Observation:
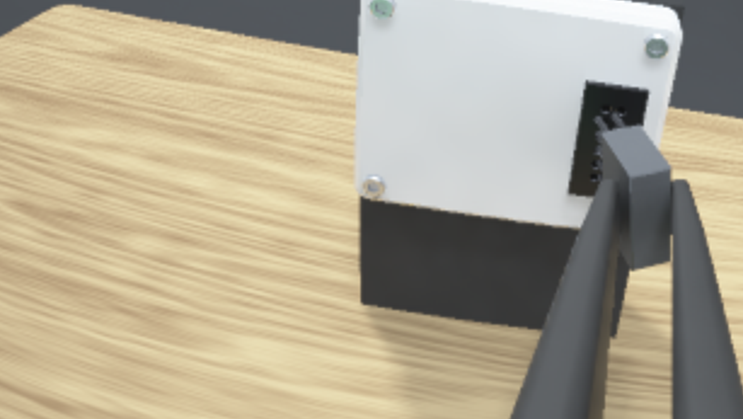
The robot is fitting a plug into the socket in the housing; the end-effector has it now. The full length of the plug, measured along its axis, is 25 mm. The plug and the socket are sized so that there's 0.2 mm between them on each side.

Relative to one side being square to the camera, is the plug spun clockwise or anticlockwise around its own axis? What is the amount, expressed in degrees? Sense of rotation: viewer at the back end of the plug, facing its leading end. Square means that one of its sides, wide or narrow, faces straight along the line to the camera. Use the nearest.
25 degrees clockwise
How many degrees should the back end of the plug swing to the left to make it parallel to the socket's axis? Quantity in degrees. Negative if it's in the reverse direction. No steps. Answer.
17
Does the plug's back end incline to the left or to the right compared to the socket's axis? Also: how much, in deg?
17 degrees right
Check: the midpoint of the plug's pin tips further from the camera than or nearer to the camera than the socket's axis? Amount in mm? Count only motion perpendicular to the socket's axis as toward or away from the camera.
4 mm nearer
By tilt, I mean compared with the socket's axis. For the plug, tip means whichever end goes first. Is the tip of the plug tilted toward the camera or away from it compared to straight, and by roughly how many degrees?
Toward the camera, 4°
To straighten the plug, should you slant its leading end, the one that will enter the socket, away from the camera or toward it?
away
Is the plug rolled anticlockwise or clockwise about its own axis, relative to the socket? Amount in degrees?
12 degrees anticlockwise
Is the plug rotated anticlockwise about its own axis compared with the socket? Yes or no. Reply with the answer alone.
Yes
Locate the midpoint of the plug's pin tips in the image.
[607, 153]
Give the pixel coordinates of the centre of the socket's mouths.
[607, 145]
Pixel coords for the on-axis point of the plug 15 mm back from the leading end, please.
[632, 192]
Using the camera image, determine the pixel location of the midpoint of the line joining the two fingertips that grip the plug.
[645, 204]
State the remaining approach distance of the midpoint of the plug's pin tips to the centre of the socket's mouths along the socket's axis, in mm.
11 mm
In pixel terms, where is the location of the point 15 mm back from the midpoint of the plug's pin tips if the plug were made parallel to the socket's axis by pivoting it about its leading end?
[609, 190]
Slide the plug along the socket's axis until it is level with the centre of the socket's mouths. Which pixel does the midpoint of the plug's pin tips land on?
[606, 130]
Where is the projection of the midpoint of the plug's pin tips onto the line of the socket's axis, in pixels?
[608, 169]
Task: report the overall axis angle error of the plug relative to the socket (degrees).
18
